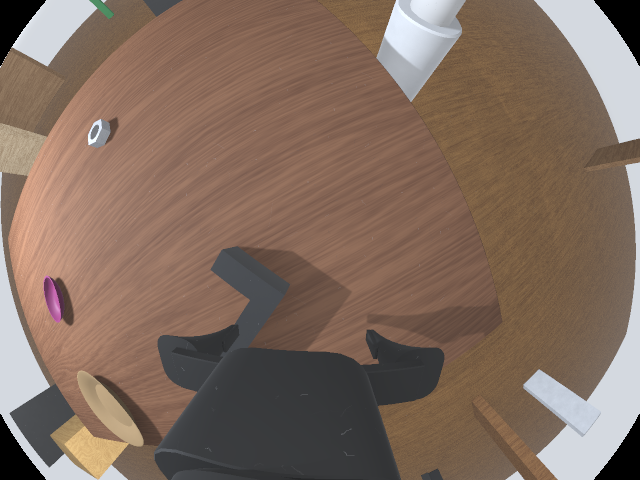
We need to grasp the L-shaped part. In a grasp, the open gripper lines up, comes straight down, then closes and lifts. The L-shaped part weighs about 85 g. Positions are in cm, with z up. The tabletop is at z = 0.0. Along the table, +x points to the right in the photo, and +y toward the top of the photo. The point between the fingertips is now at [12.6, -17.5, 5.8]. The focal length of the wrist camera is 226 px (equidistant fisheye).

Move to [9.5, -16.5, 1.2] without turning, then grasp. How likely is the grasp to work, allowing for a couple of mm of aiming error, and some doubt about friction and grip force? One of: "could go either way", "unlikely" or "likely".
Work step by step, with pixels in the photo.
Open fingertips: [222, 292] and [316, 297]
Their height above the table: 1.2 cm
Way in: clear.
The fingers overlap it by 2.0 cm from their tips.
Width at the pads: 2.5 cm
Once gripped, the pads press on it about 25° from head-on.
Weight: about 85 g
Center of mass: [240, 323], 3.4 cm horizontally from the middle of where it's gripped
The pads can hold that.
Answer: likely
